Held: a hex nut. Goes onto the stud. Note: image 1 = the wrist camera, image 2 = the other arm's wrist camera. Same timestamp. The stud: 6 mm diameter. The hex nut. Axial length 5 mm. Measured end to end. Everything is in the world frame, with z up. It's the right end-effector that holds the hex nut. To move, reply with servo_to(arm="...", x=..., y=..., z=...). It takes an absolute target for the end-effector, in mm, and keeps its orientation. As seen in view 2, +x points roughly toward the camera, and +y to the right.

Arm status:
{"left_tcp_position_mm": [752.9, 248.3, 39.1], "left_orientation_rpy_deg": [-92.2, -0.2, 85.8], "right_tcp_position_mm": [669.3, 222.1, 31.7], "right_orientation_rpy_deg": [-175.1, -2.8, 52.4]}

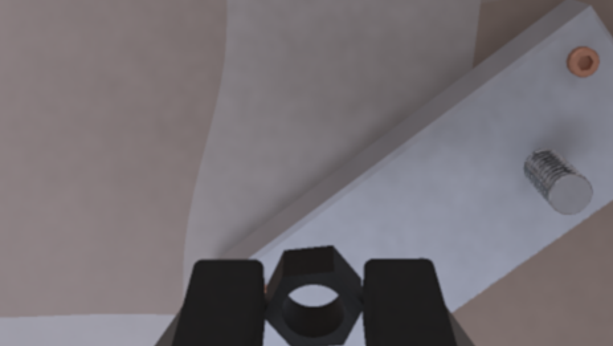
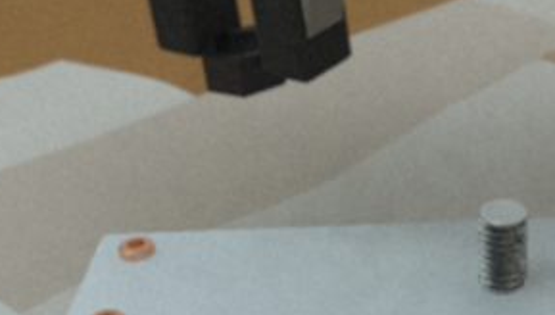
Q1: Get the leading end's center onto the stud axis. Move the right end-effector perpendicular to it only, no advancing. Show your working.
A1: Now at [669.3, 222.1, 31.7]
Move by [17.0, 30.3, 0.0]
x: 669.3 + 17.0 = 686.3
y: 222.1 + 30.3 = 252.4
z: 31.7 + 0.0 = 31.7
=> servo_to(arm="right", x=686.3, y=252.4, z=31.7)
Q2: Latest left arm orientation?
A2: [-92.2, -0.2, 85.8]
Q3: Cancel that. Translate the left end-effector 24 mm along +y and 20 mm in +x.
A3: servo_to(arm="left", x=772.9, y=272.3, z=39.1)
